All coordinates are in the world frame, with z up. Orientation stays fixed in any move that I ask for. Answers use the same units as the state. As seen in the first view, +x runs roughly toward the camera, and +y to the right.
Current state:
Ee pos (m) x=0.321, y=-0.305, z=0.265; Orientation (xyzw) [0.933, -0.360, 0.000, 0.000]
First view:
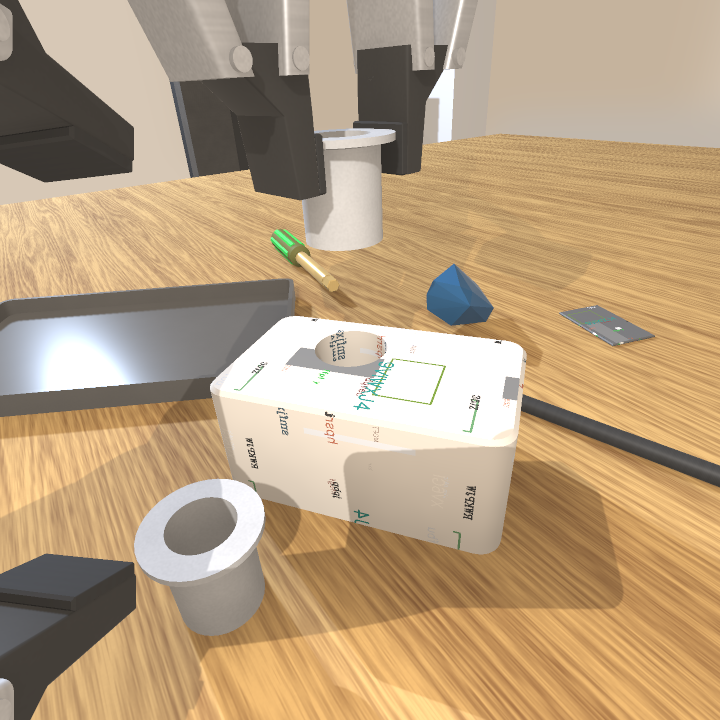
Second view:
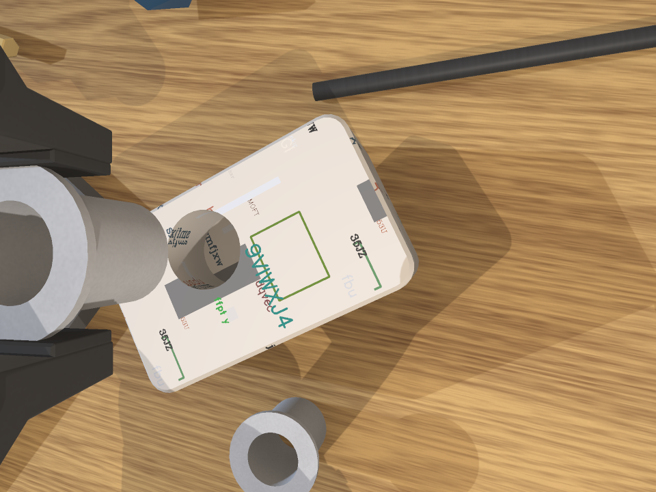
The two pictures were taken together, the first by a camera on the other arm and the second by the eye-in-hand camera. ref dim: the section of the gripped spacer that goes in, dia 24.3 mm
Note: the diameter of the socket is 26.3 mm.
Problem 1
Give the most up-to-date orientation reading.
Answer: [0.933, -0.360, 0.000, 0.000]

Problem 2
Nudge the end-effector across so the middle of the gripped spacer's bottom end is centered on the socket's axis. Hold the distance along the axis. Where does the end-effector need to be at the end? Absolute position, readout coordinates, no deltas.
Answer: x=0.320, y=-0.305, z=0.265
